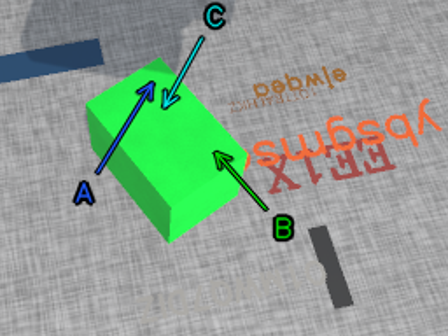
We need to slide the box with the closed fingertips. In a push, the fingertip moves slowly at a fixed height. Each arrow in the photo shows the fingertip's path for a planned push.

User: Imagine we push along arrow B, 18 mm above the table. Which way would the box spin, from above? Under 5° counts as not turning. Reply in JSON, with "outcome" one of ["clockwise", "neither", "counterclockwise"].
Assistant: {"outcome": "counterclockwise"}
